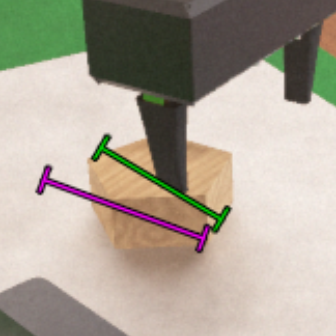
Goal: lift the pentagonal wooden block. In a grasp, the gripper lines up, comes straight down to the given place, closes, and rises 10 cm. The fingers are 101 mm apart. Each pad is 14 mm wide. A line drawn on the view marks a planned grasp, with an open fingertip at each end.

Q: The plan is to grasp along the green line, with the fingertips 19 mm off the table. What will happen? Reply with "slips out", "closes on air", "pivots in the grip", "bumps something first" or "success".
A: success
